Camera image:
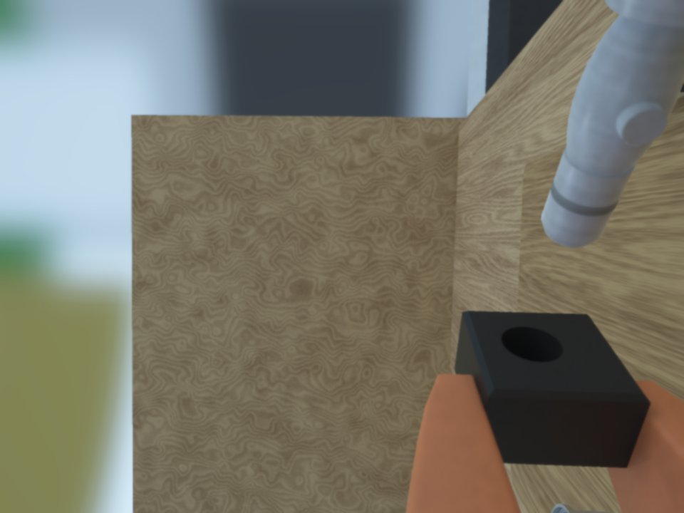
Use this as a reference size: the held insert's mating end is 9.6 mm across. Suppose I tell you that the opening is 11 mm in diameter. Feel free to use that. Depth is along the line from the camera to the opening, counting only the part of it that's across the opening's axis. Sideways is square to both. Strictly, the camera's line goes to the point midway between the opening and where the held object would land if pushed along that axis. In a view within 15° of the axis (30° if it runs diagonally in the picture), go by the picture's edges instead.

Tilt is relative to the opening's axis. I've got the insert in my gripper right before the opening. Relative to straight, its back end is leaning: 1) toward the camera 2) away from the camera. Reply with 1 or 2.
1
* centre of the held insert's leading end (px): (568, 230)
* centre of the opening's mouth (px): (531, 343)
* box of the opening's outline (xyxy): [501, 326, 562, 362]
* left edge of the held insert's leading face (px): (544, 224)
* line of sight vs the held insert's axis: 50°
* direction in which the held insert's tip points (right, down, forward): [0.03, 0.69, 0.72]
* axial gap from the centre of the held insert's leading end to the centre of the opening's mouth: 23 mm
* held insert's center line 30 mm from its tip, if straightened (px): (613, 31)
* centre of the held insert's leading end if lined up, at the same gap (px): (556, 229)
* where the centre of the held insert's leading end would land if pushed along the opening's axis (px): (542, 345)
